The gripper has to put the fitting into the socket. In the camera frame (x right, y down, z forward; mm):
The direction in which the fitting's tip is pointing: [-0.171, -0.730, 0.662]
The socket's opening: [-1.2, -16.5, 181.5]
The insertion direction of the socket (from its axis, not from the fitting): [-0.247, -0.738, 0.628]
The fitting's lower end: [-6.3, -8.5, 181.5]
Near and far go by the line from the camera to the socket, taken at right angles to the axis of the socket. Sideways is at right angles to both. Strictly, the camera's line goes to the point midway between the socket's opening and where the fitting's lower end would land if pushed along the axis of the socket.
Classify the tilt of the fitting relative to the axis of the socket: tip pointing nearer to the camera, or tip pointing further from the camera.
Further

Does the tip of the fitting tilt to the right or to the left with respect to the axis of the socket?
Right

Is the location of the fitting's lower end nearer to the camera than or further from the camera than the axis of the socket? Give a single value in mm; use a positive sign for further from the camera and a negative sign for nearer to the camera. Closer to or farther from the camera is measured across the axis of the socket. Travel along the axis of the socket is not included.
3.7

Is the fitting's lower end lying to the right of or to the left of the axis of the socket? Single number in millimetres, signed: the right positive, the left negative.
-7.4
